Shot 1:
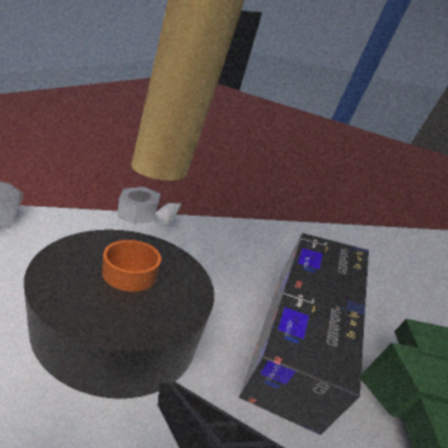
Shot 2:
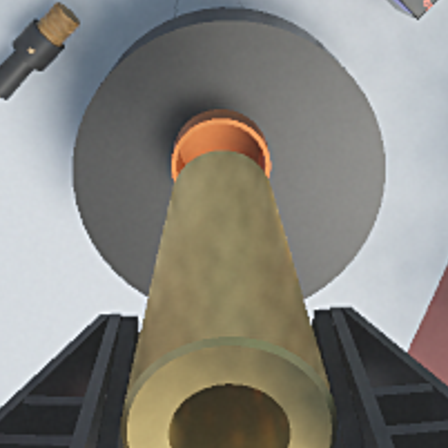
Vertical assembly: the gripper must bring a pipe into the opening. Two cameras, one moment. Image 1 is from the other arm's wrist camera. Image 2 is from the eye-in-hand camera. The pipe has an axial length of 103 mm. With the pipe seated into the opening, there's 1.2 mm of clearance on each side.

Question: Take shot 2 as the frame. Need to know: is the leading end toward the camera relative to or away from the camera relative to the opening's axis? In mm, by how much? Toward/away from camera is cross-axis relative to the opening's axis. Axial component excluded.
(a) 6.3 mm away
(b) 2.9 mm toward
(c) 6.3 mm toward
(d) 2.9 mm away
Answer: c
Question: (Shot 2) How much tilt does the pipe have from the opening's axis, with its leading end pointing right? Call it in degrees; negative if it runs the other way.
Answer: 0.0
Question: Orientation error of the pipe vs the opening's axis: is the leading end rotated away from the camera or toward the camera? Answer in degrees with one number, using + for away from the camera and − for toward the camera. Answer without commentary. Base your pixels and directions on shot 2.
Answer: +5.7
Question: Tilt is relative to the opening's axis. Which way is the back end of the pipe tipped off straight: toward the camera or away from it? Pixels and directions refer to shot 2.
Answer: The back end is tipped toward the camera.
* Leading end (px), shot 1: (159, 169)
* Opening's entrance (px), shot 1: (132, 255)
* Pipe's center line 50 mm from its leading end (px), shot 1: (199, 22)
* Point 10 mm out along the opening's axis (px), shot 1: (134, 239)
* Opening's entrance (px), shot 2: (221, 166)
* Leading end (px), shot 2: (222, 199)
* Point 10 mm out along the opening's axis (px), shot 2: (221, 177)
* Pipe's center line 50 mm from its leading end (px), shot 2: (224, 272)
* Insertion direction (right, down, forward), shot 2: [-0.03, -0.27, 0.96]
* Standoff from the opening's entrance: 44.8 mm
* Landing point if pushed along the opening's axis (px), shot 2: (220, 146)
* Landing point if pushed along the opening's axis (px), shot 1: (143, 254)
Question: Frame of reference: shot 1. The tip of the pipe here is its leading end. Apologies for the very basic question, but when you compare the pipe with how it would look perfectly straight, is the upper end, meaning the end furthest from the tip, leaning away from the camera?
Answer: Yes
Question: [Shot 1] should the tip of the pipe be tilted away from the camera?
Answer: yes
